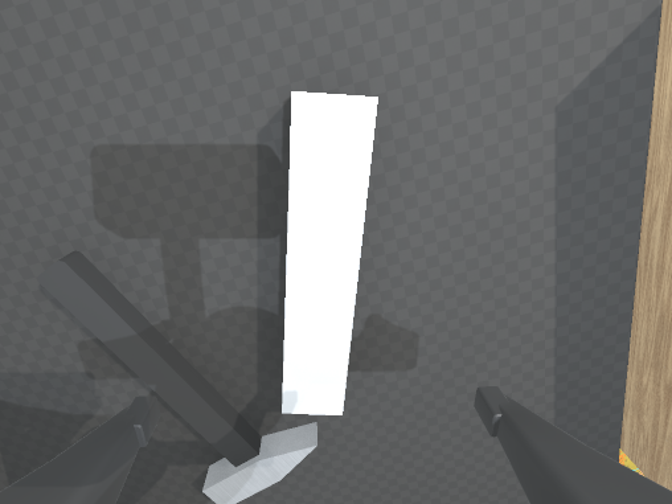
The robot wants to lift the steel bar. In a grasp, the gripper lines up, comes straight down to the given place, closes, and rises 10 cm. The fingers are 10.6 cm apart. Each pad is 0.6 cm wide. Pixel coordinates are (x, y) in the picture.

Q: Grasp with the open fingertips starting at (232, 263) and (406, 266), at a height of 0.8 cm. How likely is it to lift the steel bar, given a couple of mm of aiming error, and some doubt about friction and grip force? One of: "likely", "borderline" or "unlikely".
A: borderline
